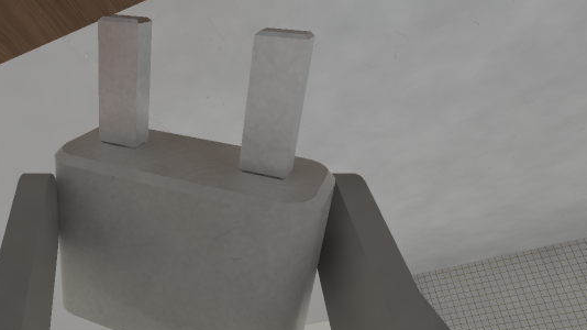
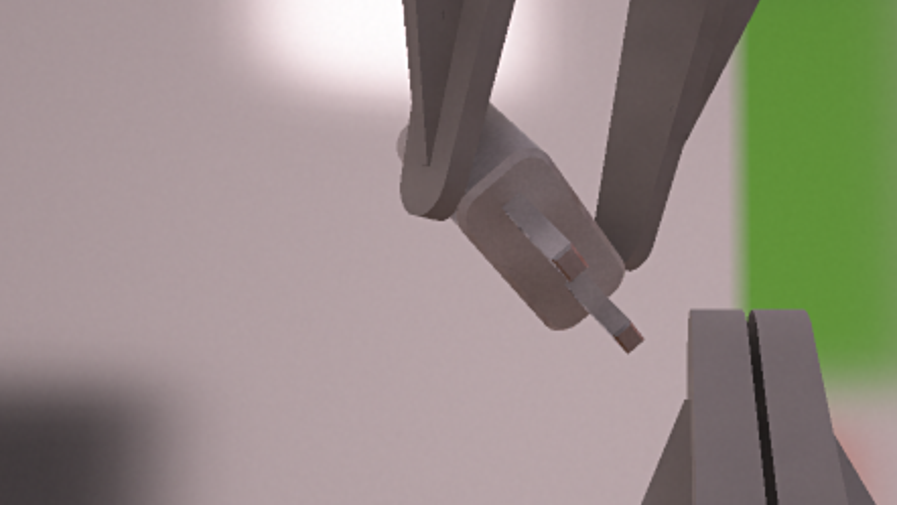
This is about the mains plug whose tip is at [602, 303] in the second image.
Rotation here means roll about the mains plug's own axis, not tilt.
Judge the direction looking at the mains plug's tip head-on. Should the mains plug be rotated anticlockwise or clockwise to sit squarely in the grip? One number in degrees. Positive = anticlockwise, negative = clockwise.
28
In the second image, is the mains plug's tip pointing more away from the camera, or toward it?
Toward
